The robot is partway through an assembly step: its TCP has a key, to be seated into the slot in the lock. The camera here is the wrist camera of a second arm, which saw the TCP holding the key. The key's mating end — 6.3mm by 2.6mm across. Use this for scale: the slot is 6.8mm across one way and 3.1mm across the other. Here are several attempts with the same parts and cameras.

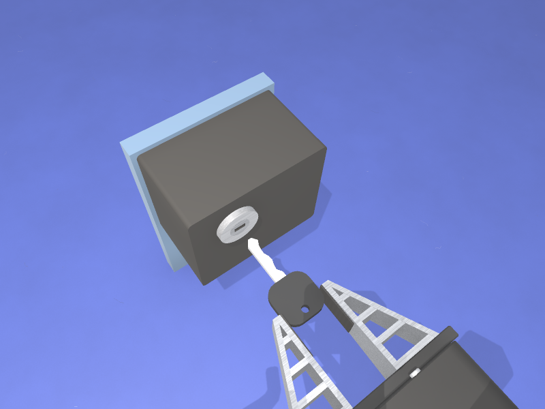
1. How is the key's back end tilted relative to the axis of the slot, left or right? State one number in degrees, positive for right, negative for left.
0
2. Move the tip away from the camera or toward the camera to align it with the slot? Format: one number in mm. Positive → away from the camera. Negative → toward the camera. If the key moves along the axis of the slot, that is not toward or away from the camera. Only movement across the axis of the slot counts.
0.0

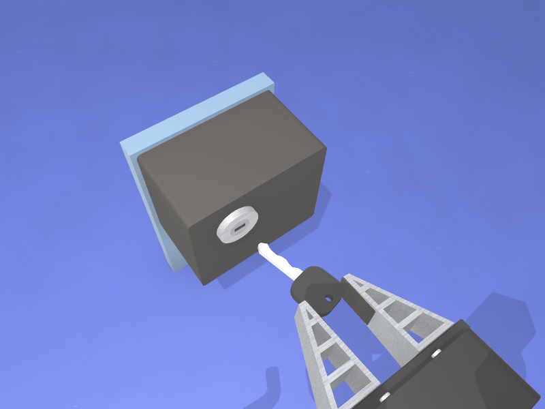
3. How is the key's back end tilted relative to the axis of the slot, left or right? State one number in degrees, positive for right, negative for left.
+13
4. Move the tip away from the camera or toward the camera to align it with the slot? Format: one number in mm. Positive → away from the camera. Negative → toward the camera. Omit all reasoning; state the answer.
-8.4

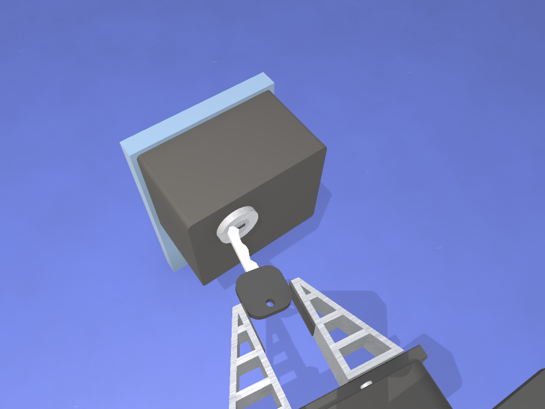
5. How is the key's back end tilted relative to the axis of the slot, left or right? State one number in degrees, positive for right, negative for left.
-9
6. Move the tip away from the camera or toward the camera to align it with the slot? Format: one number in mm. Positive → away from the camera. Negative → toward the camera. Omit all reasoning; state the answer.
+7.2

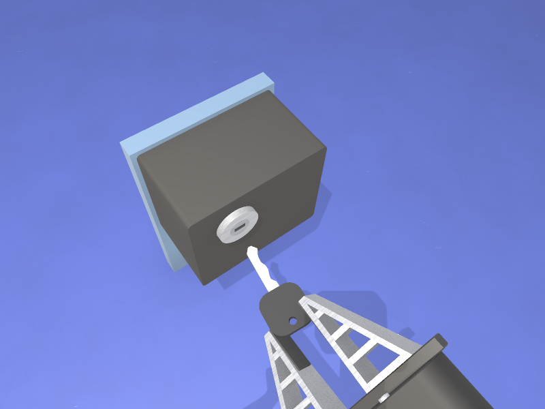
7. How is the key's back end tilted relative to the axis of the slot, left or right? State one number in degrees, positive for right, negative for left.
-7
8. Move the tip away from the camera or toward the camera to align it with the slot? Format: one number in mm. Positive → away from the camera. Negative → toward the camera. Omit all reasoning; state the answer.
-9.3

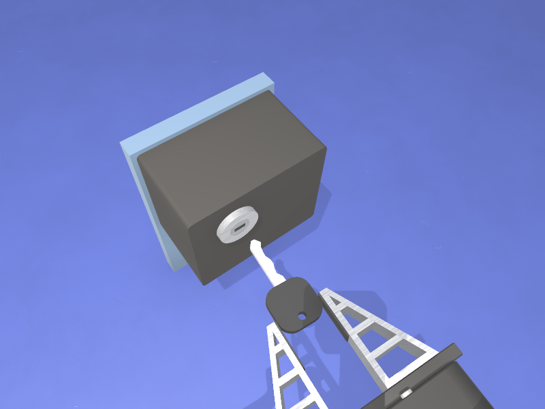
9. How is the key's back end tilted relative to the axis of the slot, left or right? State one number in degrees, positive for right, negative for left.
-5
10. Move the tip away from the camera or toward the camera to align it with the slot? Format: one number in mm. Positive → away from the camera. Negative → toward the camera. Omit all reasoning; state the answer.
+2.1

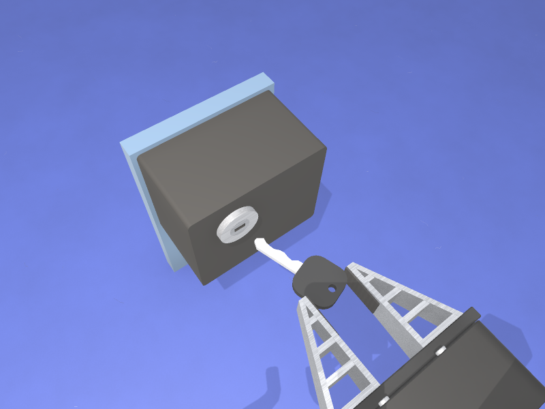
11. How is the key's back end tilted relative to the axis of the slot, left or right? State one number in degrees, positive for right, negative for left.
+18
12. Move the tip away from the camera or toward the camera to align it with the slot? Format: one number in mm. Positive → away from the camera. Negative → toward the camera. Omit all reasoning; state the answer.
0.0

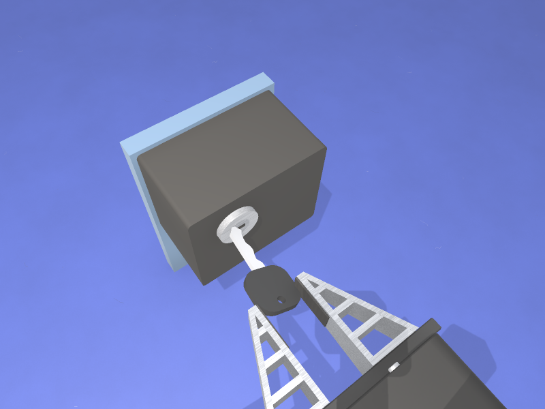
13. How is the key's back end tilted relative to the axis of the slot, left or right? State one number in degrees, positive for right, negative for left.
-4
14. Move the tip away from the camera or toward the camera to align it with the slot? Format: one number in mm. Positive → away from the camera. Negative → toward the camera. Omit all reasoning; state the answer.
+9.5
